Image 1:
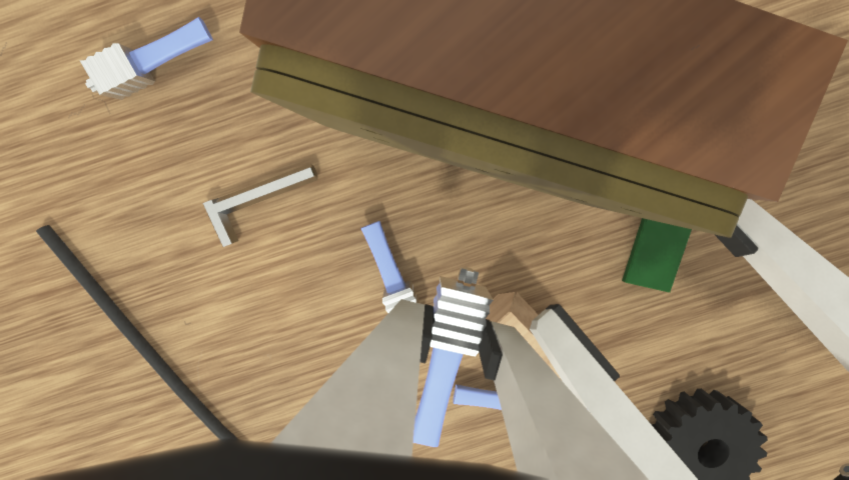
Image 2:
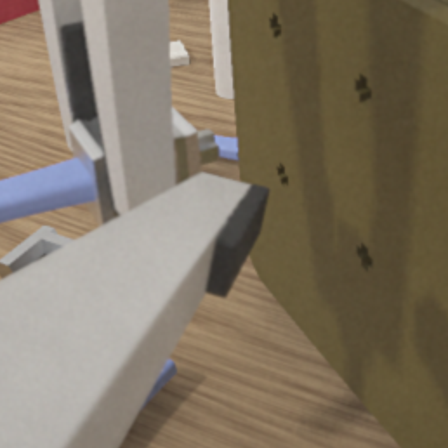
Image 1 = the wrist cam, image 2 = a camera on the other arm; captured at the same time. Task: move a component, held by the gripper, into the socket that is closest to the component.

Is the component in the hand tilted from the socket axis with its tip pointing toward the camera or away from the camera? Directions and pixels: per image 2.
Away
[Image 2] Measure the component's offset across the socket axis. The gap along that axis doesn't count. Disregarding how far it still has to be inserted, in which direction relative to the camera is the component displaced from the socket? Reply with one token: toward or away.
away
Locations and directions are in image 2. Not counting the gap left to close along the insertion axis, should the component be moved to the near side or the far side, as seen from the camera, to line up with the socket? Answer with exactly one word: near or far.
near
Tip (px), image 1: (469, 269)
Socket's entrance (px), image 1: (504, 172)
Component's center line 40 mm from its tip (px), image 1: (431, 412)
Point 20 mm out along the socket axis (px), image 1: (478, 252)
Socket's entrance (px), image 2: (363, 90)
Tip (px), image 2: (213, 144)
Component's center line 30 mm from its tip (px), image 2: (15, 197)
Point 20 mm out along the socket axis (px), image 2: (245, 119)
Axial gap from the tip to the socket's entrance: 25.3 mm
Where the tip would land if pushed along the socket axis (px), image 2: (363, 106)
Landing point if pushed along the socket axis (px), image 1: (501, 171)
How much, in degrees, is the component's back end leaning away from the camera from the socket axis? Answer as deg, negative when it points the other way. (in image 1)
0
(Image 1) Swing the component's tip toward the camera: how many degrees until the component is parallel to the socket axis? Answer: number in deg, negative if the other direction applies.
0
